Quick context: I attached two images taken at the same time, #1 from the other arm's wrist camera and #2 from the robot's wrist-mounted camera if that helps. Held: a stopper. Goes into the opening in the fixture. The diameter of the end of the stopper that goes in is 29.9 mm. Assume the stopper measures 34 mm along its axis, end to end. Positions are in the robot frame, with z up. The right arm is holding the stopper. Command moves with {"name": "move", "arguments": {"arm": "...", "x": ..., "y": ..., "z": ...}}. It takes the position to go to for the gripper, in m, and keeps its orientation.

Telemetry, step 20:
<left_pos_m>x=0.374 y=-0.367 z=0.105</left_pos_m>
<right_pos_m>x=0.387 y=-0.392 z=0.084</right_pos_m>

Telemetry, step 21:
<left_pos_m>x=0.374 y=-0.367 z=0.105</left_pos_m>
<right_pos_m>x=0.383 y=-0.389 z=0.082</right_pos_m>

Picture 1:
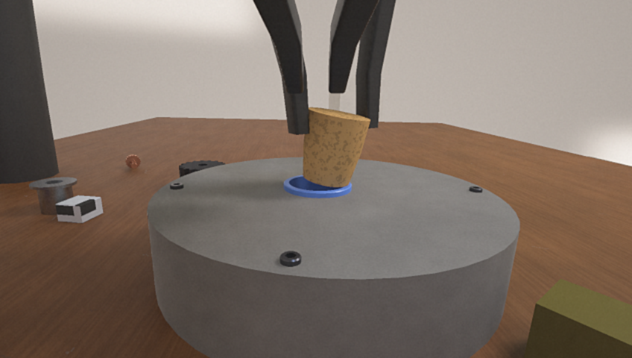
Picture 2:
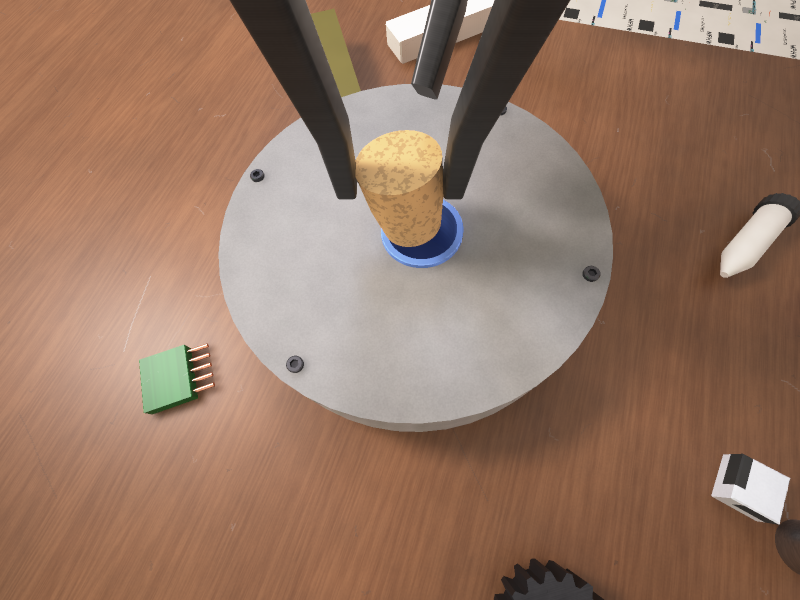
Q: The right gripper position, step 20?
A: x=0.387 y=-0.392 z=0.084

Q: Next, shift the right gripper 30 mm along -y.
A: {"name": "move", "arguments": {"arm": "right", "x": 0.383, "y": -0.419, "z": 0.082}}
